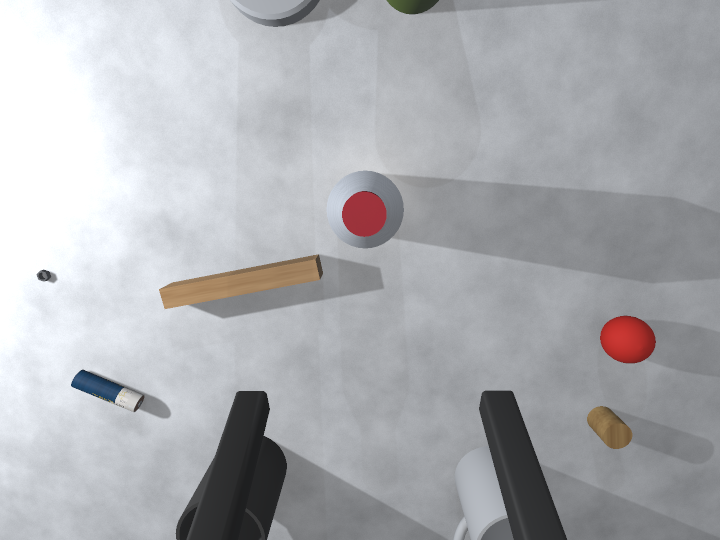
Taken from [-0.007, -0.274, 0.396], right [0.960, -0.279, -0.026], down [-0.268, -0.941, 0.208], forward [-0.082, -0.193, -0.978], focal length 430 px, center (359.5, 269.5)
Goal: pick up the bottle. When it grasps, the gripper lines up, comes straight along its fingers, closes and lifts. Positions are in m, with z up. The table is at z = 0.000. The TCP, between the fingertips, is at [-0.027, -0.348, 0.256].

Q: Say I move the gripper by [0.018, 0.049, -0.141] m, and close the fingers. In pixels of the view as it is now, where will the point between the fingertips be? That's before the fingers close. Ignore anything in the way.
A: [379, 218]

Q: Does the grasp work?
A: Yes.
